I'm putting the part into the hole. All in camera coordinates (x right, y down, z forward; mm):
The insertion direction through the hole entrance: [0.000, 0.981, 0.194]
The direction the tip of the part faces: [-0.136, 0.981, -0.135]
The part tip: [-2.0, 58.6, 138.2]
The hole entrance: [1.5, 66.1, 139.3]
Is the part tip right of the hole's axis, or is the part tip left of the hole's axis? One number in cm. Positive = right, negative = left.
-0.3

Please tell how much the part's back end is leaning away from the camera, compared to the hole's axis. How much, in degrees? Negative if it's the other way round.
19

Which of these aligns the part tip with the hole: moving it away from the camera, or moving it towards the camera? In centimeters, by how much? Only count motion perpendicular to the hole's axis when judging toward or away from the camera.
0.0 cm

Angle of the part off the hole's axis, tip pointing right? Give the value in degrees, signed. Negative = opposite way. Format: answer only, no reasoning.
-8
